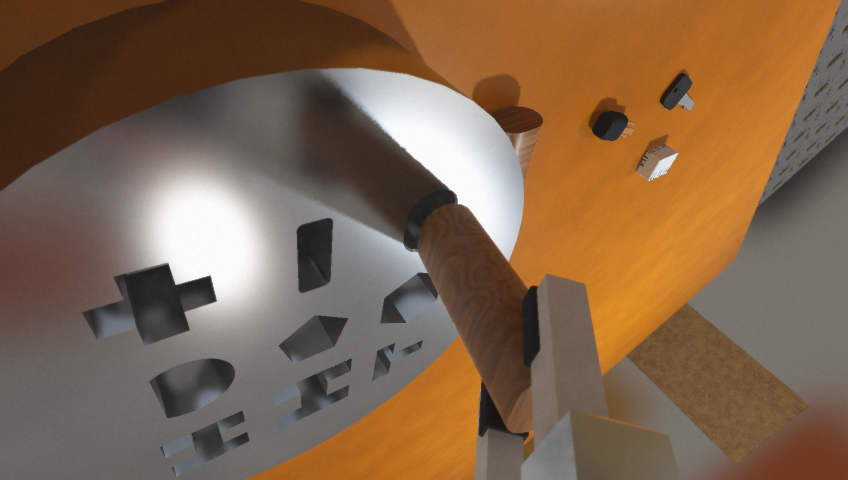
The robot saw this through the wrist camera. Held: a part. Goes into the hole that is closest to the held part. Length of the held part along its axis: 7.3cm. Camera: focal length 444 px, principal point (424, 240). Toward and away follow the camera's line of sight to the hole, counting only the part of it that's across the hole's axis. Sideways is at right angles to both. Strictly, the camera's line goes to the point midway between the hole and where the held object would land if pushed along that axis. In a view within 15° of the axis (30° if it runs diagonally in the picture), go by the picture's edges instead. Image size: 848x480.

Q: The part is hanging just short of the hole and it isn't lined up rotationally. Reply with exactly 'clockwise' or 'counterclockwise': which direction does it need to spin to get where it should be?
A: counterclockwise
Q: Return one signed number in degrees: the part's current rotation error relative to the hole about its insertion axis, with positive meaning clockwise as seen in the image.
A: 3
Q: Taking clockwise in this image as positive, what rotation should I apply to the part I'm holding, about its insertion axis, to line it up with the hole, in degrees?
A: -3°
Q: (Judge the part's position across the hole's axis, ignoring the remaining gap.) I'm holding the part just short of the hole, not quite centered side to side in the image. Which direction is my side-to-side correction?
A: Leftward.
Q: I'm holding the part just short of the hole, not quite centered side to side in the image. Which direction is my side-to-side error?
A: Rightward.
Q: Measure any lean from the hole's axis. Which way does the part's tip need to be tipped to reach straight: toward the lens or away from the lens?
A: Toward the lens, by 14°.
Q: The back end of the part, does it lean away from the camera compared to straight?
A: No
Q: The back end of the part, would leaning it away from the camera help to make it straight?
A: Yes
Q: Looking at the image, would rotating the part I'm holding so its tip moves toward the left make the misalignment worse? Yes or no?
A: No
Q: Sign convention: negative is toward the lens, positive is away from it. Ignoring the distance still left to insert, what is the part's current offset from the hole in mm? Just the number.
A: 4.1
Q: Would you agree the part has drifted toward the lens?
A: No
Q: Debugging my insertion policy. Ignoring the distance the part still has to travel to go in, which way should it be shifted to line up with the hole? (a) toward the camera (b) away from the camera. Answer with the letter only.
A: a
